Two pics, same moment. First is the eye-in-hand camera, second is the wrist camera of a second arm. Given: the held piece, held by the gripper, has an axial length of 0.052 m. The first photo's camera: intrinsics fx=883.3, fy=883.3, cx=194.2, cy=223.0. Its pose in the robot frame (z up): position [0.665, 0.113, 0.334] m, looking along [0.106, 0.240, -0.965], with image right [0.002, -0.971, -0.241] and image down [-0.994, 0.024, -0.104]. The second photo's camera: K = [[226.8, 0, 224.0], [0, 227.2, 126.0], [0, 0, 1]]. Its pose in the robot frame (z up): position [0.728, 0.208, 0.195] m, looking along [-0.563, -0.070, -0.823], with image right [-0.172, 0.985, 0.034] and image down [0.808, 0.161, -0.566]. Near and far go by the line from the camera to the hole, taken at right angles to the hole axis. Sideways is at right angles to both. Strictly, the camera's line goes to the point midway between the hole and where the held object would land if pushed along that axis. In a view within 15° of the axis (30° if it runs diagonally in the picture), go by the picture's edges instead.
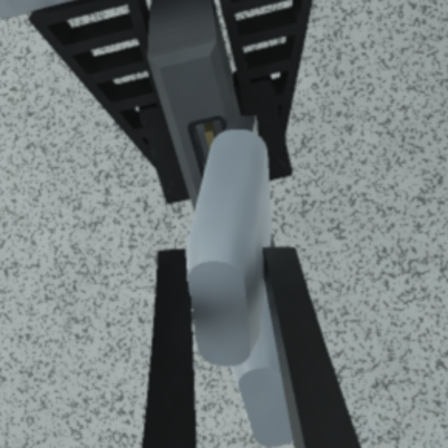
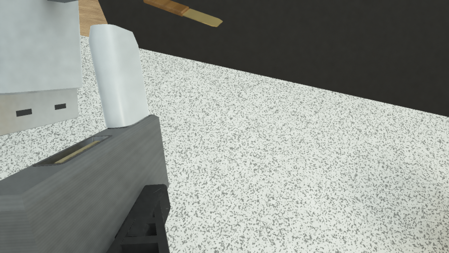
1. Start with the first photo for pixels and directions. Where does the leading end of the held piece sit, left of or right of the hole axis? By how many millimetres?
6.6 mm right
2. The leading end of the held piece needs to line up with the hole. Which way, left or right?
Left
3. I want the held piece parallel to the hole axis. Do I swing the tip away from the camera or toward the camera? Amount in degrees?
1 degree away
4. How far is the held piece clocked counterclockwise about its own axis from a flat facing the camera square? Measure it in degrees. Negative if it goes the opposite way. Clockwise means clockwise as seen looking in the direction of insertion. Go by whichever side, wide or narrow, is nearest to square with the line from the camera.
+13
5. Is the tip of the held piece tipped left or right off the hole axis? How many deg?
10 degrees right
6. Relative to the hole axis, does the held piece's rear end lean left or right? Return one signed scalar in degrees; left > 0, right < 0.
+10
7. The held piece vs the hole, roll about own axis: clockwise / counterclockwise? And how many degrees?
8 degrees clockwise
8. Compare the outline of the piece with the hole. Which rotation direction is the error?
Clockwise
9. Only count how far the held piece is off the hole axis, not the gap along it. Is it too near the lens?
Yes
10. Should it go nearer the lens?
No
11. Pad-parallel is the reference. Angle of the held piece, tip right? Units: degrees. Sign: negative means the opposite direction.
+9
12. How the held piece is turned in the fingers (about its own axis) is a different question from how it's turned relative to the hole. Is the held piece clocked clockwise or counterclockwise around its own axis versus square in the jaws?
Counterclockwise
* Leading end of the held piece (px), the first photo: [246, 164]
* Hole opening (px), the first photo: [218, 169]
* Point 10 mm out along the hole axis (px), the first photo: [220, 191]
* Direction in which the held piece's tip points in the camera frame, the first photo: [0.14, -0.58, 0.80]
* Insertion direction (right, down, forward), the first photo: [-0.02, -0.55, 0.84]
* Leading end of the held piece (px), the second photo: [36, 124]
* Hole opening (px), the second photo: [79, 148]
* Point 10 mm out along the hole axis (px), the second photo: [72, 117]
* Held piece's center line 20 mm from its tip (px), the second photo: [28, 52]
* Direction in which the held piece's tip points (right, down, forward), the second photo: [-0.10, 0.97, 0.24]
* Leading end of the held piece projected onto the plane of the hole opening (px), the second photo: [45, 155]
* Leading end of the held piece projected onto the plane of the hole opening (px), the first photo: [243, 144]
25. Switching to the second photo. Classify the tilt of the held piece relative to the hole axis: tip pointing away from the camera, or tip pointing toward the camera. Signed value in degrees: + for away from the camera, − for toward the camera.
+6
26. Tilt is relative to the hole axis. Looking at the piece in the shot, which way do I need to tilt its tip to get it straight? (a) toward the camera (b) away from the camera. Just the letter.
a
